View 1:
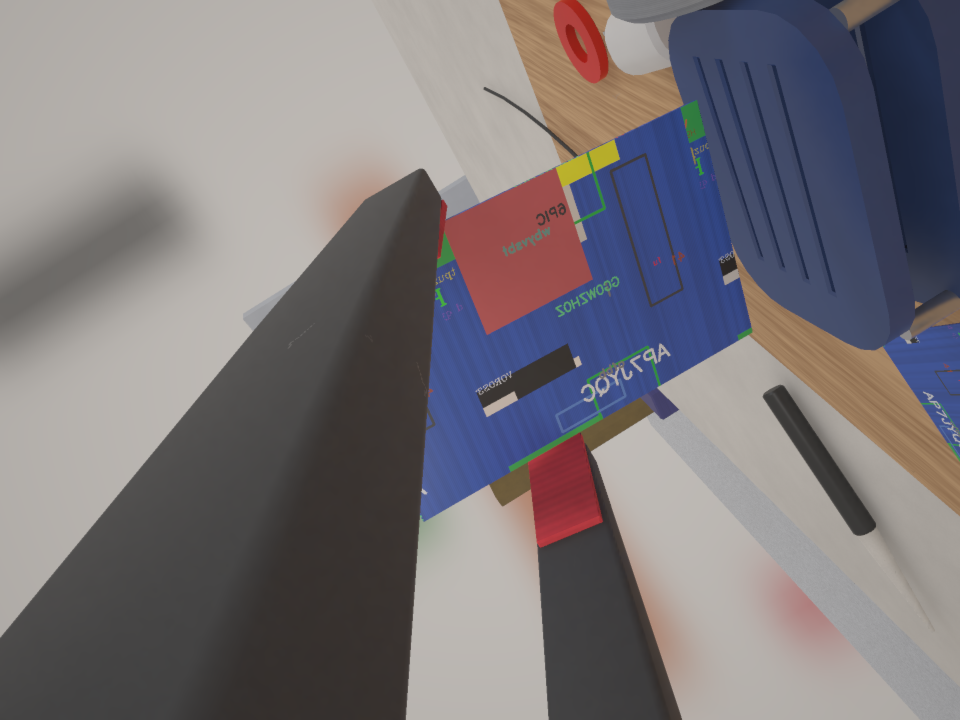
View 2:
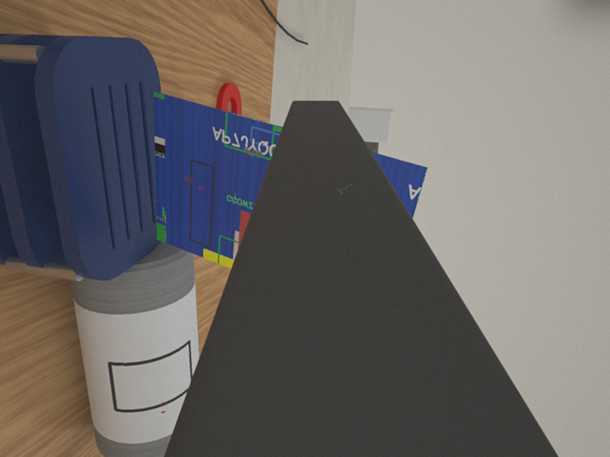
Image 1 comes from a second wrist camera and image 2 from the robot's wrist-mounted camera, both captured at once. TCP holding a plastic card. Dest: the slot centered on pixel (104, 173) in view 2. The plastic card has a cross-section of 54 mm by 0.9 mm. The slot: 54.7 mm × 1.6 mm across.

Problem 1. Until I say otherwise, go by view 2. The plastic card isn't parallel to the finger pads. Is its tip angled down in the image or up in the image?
Up
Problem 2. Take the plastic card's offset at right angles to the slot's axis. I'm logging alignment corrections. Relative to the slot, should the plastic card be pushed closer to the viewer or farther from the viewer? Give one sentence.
It should be pushed closer to the viewer.
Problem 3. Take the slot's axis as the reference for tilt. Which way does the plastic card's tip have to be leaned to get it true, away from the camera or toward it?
Toward
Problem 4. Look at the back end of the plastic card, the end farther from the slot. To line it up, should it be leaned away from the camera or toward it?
Away
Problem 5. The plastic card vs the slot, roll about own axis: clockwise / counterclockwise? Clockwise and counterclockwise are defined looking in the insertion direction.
Counterclockwise
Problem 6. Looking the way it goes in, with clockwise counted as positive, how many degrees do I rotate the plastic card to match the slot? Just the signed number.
+6
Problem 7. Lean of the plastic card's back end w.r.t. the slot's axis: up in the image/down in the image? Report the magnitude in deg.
11 degrees down
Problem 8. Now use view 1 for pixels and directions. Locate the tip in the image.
[726, 223]
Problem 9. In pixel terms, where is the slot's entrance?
[804, 191]
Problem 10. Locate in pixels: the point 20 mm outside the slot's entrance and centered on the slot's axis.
[722, 242]
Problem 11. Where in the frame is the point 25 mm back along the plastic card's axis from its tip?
[630, 274]
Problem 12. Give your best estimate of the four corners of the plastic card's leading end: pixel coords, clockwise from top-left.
[696, 106], [699, 106], [752, 326], [749, 325]
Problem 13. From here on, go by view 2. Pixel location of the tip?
[155, 171]
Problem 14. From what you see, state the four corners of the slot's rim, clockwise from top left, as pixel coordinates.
[92, 90], [95, 90], [116, 245], [113, 247]
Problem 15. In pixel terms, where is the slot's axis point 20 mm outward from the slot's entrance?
[159, 178]
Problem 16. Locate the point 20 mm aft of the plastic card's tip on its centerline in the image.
[206, 188]
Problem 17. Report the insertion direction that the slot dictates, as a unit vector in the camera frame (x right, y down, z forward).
[-0.97, -0.11, 0.22]
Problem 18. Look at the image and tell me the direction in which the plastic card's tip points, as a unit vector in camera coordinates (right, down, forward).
[-0.91, -0.31, 0.28]
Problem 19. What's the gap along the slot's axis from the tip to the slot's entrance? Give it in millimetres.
15.1 mm
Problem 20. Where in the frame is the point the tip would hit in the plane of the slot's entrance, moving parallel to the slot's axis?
[116, 167]
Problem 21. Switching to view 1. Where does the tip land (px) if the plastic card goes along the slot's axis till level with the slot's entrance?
[785, 186]
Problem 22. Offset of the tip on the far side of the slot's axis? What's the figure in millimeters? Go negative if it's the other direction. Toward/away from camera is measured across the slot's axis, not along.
5.5
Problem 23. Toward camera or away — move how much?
5.5 mm toward the camera.
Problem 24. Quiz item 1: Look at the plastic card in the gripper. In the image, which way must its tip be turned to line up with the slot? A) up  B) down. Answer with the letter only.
A
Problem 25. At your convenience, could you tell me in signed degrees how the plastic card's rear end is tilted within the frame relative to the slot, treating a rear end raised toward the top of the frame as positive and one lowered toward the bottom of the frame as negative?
+4°
